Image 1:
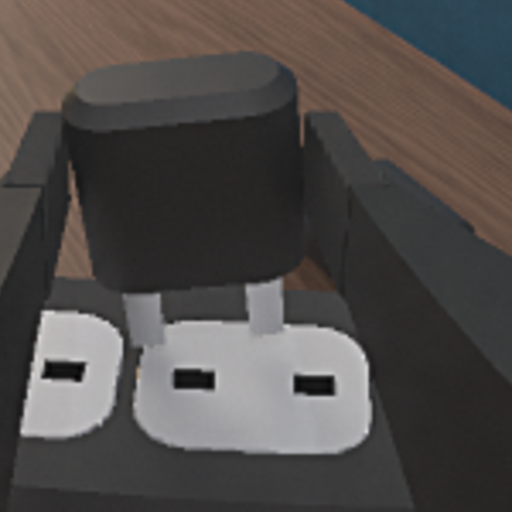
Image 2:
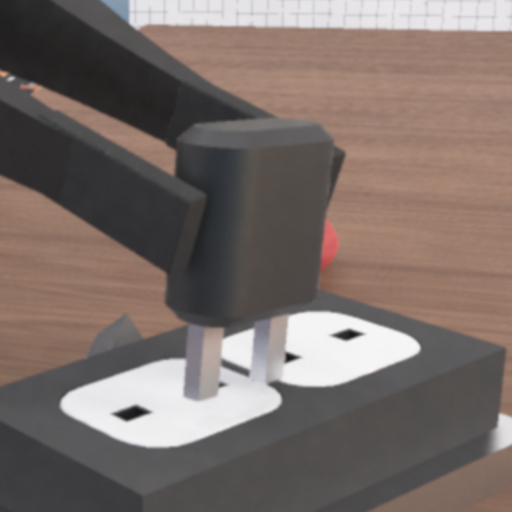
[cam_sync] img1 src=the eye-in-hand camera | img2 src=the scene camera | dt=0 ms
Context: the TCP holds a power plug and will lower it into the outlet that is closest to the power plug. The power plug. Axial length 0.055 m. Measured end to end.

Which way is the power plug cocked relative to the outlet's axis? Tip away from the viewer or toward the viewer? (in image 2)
toward
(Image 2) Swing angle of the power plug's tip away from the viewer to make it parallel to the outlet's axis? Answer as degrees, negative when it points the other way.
7
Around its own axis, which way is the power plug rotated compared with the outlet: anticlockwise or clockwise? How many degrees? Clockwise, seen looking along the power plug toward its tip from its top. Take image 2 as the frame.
anticlockwise, 5°
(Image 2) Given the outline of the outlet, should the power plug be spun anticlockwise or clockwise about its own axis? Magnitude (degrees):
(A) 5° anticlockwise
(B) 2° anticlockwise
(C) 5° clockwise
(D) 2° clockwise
C
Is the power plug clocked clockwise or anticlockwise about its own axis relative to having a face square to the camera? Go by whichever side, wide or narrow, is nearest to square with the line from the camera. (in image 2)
clockwise
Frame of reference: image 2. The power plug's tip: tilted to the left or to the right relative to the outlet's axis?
left
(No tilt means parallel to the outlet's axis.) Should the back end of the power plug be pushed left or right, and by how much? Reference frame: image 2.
Left, 3°
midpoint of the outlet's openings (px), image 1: (254, 382)
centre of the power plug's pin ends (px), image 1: (207, 335)
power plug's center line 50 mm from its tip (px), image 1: (180, 106)
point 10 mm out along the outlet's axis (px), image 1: (257, 341)
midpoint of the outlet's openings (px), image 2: (170, 399)
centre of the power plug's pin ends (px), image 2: (233, 389)
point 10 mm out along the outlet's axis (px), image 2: (171, 355)
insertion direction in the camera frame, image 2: [0.05, 0.94, 0.33]
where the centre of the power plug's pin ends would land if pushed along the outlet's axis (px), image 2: (233, 401)
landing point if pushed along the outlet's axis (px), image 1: (207, 346)
